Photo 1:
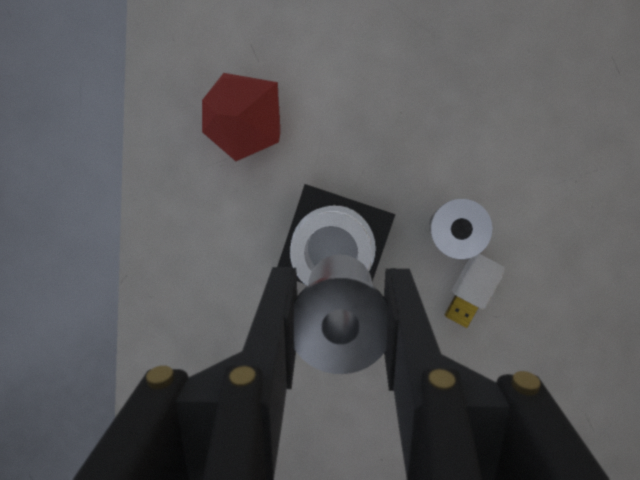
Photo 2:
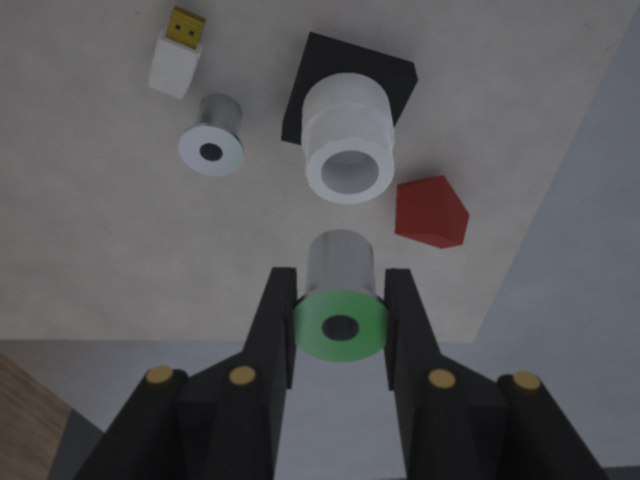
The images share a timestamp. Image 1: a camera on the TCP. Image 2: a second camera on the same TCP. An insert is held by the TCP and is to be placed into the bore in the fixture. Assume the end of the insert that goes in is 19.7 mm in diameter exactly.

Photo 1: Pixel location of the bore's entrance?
(331, 253)
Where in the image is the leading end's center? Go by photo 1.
(340, 284)
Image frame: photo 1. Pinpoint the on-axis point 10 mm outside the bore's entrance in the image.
(329, 256)
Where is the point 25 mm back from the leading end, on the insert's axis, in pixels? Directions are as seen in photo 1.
(340, 320)
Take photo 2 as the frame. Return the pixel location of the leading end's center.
(340, 255)
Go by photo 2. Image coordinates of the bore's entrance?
(349, 173)
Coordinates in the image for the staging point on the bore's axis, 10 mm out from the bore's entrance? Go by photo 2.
(351, 192)
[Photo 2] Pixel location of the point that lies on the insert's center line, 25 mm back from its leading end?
(340, 316)
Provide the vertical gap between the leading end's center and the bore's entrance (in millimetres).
42.9 mm
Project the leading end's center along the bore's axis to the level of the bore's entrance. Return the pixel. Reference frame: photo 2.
(337, 162)
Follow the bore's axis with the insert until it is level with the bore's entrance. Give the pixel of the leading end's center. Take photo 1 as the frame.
(342, 266)
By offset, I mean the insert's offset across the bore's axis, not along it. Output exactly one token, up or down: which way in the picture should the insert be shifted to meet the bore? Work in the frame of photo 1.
up
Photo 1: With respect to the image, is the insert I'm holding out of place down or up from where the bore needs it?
down
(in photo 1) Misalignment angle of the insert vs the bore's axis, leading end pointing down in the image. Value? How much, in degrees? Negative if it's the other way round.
-12
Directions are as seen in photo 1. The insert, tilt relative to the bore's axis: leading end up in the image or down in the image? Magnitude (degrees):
up, 12 degrees
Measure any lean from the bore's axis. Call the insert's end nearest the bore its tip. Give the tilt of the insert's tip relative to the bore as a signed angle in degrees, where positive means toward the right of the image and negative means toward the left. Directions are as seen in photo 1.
-2°
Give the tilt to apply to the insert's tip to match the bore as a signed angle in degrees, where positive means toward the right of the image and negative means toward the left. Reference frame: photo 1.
+2°
